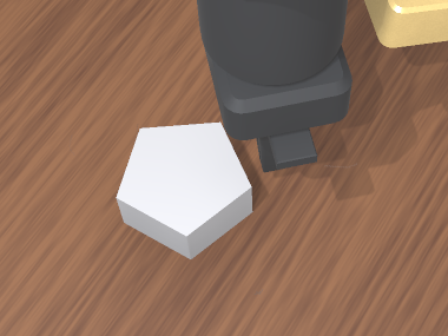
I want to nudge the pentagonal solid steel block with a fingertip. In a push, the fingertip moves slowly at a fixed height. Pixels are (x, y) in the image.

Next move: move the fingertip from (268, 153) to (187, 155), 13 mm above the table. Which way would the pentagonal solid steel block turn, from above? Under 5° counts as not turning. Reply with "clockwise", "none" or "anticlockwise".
anticlockwise

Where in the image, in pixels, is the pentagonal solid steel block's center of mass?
(185, 186)

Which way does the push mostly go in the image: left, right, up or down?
left
